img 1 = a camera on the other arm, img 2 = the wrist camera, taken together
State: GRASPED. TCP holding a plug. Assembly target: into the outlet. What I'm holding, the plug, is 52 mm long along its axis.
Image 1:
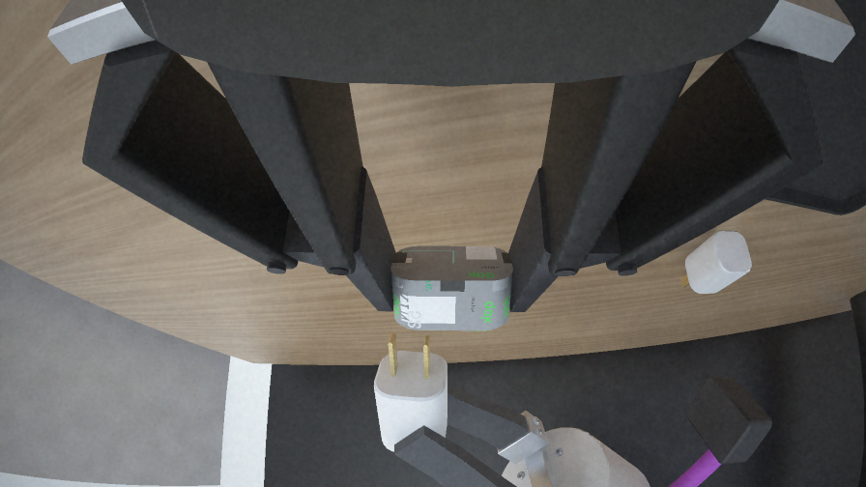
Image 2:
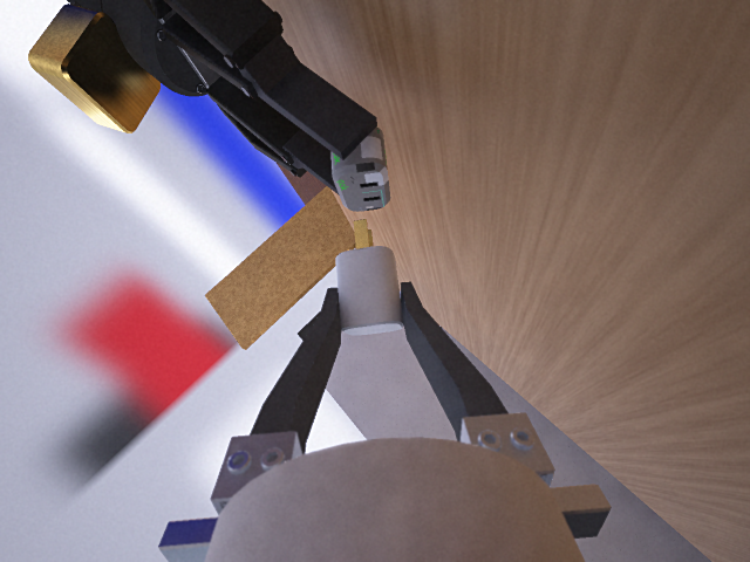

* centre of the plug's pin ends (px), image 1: (409, 339)
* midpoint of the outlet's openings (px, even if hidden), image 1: (452, 309)
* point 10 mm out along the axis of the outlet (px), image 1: (451, 331)
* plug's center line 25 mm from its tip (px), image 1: (412, 387)
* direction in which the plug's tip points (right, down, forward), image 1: [-0.02, -0.89, -0.45]
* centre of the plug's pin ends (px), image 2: (362, 225)
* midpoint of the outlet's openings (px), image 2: (370, 192)
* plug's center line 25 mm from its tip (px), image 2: (367, 273)
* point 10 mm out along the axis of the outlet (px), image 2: (372, 211)
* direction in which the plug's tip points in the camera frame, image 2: [-0.10, -0.96, 0.28]
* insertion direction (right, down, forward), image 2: [-0.09, -0.96, 0.27]
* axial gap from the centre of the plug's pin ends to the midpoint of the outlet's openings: 9.0 mm
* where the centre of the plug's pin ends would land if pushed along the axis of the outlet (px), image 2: (361, 209)
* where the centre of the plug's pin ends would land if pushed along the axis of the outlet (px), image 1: (407, 318)
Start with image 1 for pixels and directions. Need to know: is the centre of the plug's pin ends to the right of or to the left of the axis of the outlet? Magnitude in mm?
15.7 mm left
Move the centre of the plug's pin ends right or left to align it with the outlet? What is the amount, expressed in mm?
15.7 mm right
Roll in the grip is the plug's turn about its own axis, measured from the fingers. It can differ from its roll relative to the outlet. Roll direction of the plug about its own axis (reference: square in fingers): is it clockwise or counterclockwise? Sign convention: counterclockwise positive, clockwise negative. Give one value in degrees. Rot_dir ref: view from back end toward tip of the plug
+9.8
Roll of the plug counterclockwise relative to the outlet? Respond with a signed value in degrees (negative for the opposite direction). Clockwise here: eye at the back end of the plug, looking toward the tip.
+4.4
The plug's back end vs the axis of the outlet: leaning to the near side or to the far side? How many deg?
0.9° to the far side
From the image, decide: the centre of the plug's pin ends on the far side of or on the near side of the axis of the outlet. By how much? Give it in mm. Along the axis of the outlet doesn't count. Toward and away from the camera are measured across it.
5.5 mm to the near side
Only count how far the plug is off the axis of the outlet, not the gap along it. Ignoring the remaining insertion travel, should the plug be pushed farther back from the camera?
Yes.
